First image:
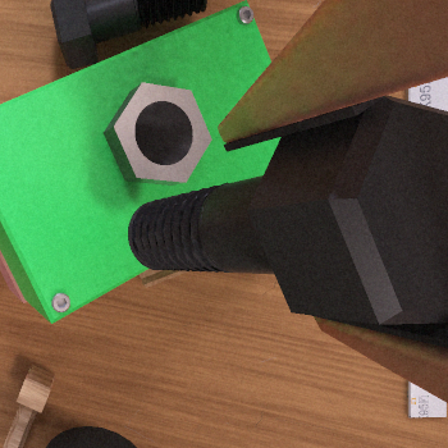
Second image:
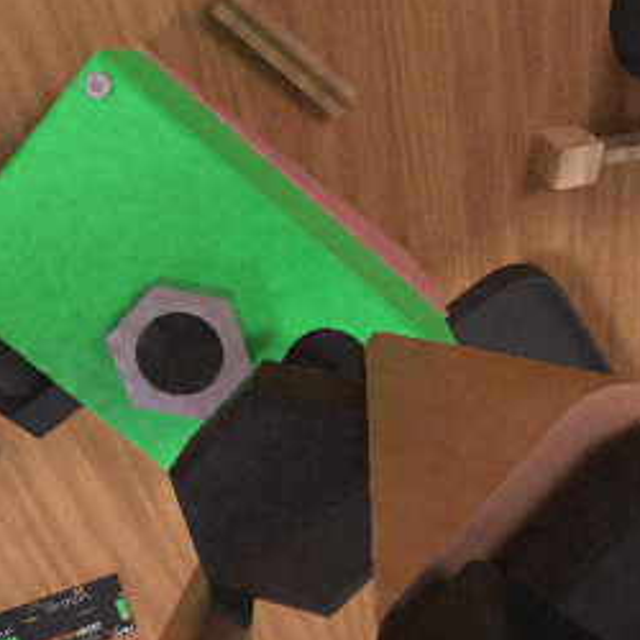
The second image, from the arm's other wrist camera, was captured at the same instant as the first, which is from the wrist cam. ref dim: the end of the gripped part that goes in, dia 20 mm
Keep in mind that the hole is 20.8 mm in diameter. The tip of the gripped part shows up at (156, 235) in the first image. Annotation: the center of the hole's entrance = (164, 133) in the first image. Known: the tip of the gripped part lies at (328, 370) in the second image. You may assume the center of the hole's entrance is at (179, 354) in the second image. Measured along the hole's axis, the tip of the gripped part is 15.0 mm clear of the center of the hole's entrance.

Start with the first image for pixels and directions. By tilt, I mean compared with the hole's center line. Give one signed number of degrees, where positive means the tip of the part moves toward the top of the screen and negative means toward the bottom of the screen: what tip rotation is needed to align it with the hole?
2
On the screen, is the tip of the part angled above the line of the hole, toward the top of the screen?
No
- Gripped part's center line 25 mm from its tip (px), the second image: (316, 411)
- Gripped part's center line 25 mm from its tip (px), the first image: (221, 229)
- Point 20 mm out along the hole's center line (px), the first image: (201, 116)
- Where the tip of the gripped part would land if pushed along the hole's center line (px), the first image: (133, 234)
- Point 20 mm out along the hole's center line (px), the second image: (164, 388)
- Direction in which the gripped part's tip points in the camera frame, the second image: [0.14, -0.16, 0.98]
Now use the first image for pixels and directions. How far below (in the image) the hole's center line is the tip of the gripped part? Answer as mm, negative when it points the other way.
29.3
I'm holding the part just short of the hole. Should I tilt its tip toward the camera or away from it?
Away from the camera.
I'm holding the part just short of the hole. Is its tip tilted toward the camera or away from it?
Toward the camera.
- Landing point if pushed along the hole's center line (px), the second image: (327, 346)
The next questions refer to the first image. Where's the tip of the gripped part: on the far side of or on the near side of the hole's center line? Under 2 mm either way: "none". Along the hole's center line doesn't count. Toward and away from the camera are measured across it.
Near side
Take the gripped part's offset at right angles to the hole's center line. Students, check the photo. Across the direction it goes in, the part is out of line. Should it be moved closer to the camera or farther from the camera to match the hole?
Farther
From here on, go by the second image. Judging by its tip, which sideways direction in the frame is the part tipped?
Right
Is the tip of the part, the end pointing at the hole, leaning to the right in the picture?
Yes
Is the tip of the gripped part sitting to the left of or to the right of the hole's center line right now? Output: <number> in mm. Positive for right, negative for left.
33.3
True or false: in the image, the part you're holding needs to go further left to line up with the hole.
True
